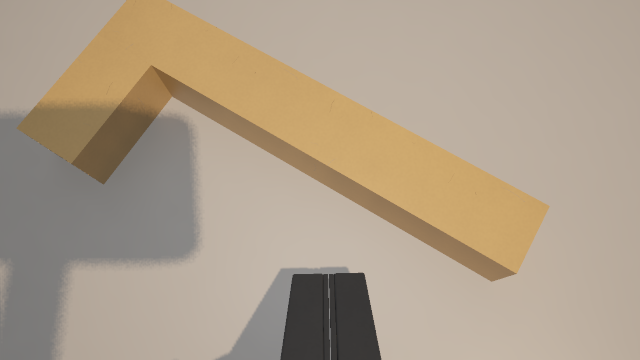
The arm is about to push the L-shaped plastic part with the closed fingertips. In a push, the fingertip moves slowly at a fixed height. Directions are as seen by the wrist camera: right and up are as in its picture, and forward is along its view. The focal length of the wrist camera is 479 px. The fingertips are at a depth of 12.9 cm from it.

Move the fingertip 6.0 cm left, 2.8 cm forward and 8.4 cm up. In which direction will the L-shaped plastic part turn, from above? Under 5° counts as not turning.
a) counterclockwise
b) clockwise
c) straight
b
